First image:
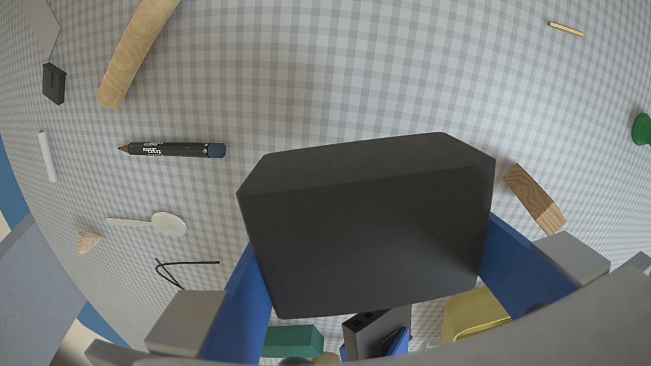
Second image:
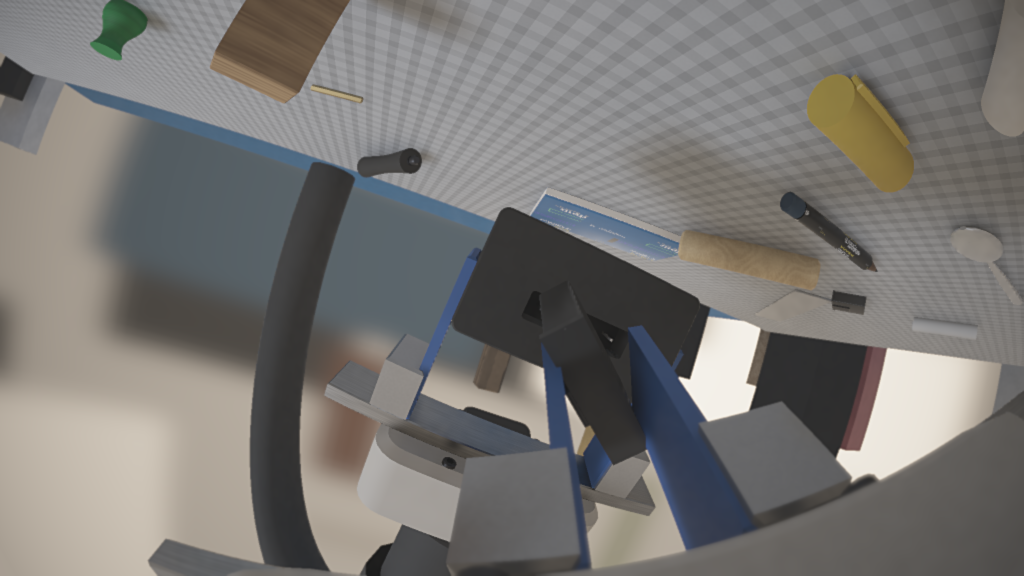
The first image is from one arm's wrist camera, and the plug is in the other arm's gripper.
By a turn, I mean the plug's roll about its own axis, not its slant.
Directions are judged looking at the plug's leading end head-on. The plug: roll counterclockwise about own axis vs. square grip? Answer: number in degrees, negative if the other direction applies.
-20
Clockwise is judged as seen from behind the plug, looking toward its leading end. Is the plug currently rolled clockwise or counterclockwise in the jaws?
Counterclockwise
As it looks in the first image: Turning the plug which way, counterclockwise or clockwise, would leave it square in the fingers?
Counterclockwise
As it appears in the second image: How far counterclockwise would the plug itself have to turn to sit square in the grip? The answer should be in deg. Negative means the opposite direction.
-20
